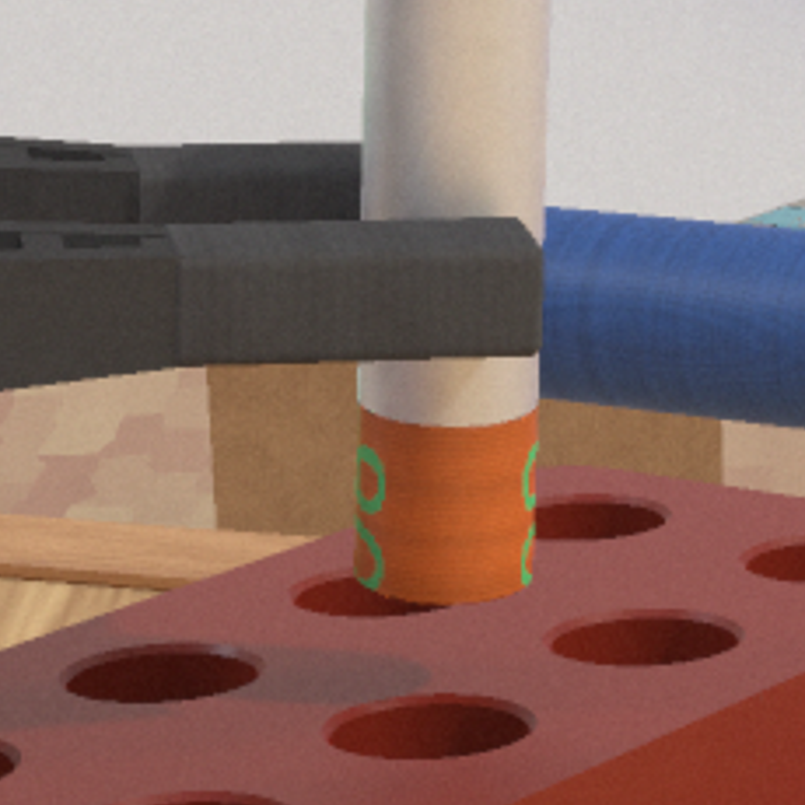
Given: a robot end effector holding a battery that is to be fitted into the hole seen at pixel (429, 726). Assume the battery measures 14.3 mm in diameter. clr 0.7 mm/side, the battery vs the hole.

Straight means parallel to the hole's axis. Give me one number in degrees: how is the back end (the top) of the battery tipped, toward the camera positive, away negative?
+4.5°
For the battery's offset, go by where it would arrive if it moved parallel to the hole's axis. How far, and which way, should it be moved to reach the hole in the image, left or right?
1.7 mm left
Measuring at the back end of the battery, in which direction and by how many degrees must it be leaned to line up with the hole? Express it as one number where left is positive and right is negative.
+3.8°
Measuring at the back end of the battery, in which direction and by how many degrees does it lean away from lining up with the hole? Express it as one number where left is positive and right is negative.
-3.8°
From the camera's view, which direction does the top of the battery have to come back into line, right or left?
Left
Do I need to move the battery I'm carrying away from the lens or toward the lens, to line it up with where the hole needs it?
I need to move it toward the lens.
